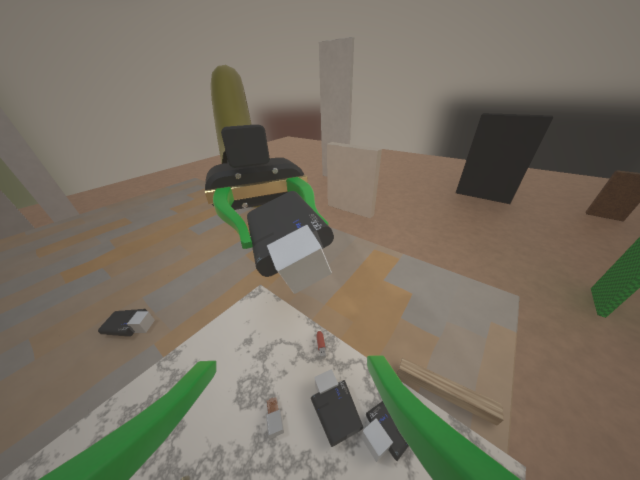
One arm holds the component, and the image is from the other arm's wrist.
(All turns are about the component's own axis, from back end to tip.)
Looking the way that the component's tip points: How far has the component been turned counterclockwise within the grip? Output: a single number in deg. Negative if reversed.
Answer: -18.5
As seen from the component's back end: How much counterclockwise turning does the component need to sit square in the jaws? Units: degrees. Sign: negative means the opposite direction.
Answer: 18.5
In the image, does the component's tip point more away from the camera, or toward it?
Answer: toward
